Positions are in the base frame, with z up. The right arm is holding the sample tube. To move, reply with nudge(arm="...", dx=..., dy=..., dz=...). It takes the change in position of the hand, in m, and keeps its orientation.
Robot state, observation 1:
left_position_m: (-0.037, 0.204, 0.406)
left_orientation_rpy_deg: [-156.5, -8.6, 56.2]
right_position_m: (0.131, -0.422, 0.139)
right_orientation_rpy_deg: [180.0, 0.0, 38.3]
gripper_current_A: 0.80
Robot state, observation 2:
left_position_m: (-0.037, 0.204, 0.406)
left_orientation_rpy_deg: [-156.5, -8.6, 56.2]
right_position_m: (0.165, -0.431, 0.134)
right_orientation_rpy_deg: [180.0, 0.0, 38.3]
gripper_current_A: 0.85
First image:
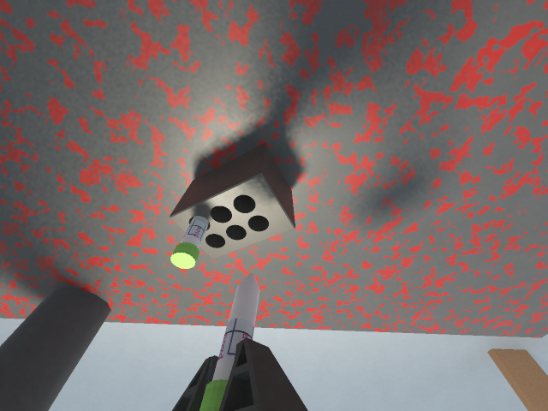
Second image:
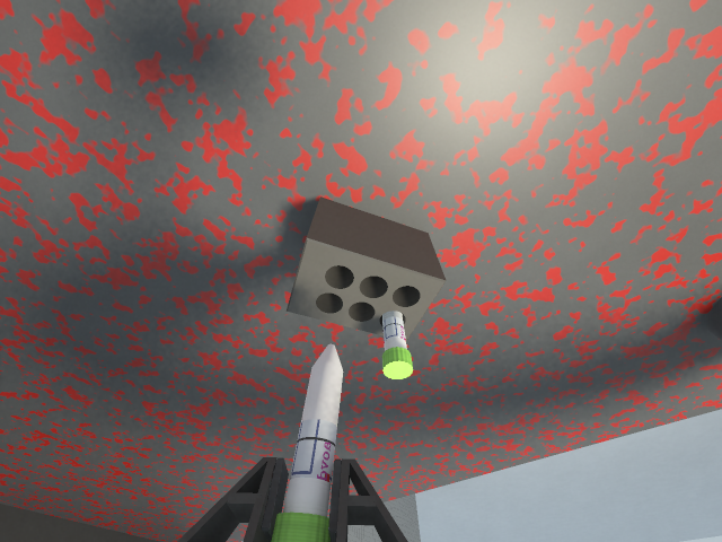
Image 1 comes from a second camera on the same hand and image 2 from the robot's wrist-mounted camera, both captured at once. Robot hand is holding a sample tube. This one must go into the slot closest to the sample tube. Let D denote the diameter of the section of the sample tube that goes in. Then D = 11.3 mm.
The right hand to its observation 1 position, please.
nudge(arm="right", dx=-0.034, dy=0.009, dz=0.005)
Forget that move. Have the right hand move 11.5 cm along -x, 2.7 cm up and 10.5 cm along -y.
nudge(arm="right", dx=-0.115, dy=-0.105, dz=0.027)
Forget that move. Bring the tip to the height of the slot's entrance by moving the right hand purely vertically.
nudge(arm="right", dx=0.000, dy=0.000, dz=-0.043)
